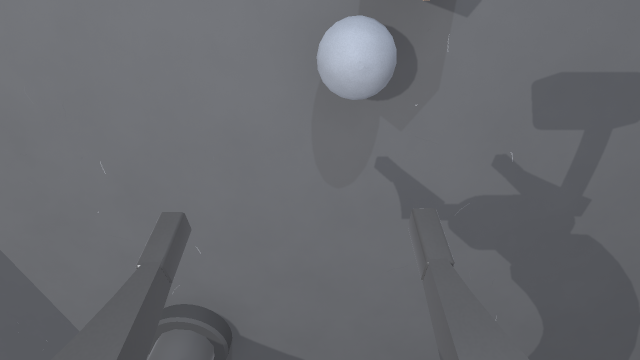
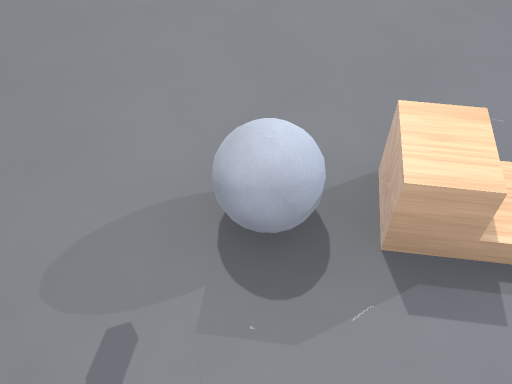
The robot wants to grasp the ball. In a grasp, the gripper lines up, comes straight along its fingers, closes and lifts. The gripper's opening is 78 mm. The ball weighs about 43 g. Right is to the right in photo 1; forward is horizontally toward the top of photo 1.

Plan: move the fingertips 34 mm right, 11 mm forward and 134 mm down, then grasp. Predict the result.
A finger catches its edge, and pushes it aside.

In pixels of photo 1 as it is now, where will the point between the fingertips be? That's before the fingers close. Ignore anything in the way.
(360, 98)

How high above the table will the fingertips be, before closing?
24 mm

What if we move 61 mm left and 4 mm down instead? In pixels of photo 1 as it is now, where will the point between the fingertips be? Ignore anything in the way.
(133, 212)

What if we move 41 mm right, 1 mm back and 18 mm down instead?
(403, 197)

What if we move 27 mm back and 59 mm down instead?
(307, 201)
